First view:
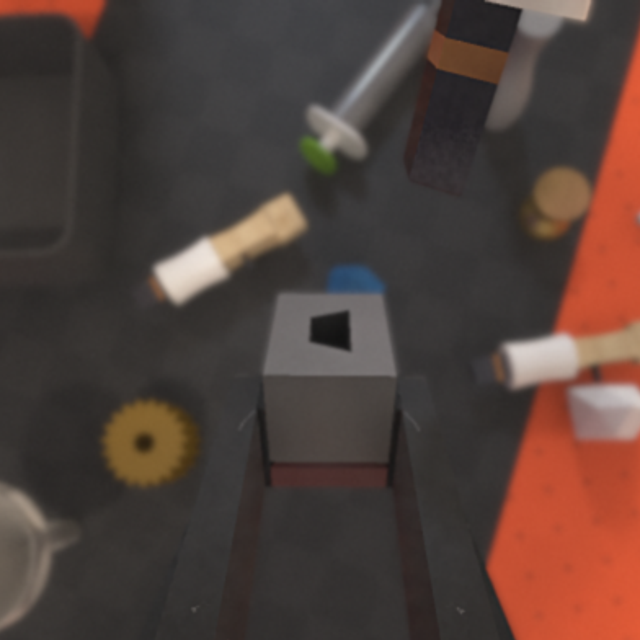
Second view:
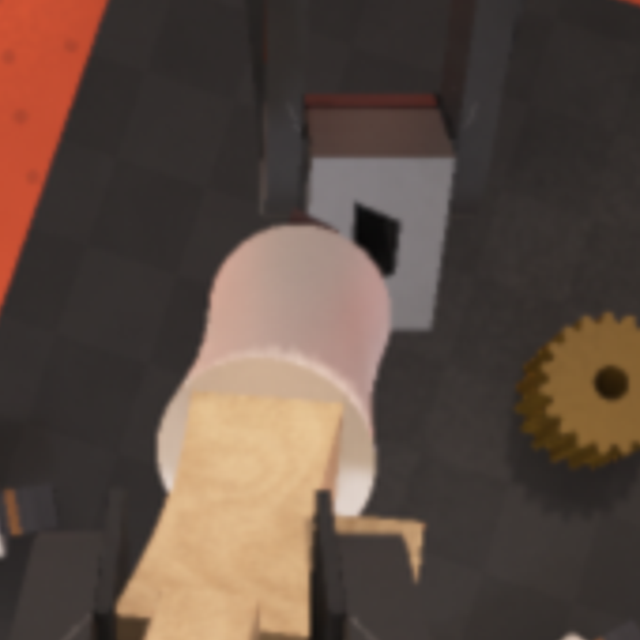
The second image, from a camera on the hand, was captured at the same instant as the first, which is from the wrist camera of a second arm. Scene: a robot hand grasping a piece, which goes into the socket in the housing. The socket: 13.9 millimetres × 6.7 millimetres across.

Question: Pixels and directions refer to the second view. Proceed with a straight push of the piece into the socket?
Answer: No. Swing the piece's tail end 8° right and 6° to the far side, pivoting on its tip. Move the piece 7.7 mm right and 14.7 mm to the far side. Then slide it straight in.
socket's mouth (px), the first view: (330, 329)
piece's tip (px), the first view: (428, 175)
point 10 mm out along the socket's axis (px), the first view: (330, 270)
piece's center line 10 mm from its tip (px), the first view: (457, 71)
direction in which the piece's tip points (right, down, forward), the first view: [-0.16, 0.75, 0.64]
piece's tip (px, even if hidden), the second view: (313, 256)
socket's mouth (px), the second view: (374, 248)
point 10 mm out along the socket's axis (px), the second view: (381, 283)
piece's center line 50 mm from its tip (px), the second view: (255, 501)
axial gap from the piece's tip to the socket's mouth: 26.7 mm
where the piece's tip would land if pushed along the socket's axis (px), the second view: (302, 160)
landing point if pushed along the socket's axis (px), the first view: (405, 374)
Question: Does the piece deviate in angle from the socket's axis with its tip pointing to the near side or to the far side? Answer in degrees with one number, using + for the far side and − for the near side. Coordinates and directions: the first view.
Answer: 3
